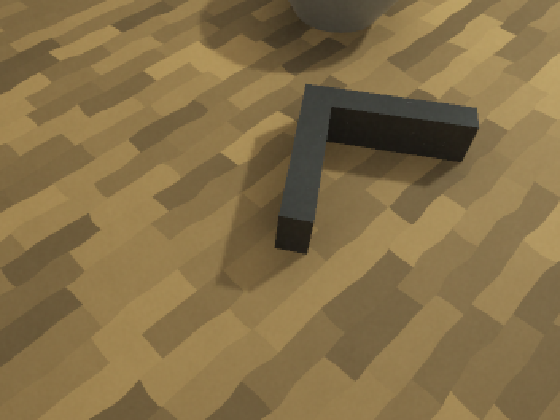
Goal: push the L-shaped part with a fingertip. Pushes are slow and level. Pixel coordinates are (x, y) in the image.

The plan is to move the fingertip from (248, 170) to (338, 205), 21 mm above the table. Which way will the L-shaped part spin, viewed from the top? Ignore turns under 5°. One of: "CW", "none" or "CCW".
CCW
